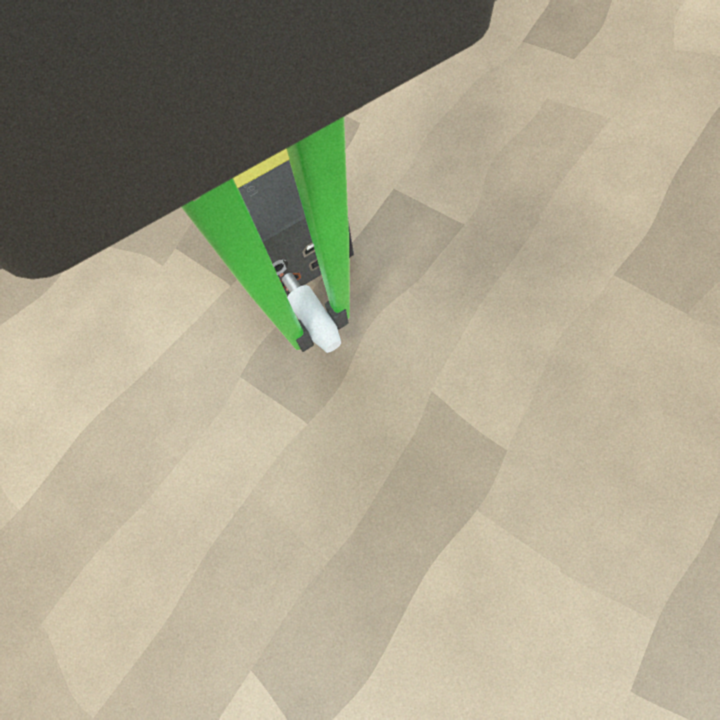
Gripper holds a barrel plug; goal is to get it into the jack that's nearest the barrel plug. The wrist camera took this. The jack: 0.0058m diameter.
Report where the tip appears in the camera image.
[286, 276]
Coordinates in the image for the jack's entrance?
[278, 267]
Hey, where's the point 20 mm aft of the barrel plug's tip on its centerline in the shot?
[309, 310]
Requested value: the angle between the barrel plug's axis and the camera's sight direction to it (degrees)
60
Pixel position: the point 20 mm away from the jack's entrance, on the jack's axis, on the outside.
[300, 299]
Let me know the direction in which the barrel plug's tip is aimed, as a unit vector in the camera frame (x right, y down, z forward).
[-0.54, -0.79, 0.30]
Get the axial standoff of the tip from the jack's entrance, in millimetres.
8.1
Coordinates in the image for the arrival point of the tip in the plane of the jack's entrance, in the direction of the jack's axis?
[277, 263]
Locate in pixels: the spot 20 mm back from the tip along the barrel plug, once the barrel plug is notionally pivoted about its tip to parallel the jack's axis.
[309, 309]
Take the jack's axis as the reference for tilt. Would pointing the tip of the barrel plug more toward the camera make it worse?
Yes
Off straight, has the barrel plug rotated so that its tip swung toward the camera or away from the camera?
Toward the camera
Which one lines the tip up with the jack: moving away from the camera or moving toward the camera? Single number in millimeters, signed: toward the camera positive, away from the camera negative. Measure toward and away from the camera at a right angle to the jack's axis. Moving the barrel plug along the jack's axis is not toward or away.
-3.2
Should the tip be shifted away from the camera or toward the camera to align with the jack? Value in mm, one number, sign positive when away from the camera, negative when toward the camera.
+3.2
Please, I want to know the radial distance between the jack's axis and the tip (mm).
3.3
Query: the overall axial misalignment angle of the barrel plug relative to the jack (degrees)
2
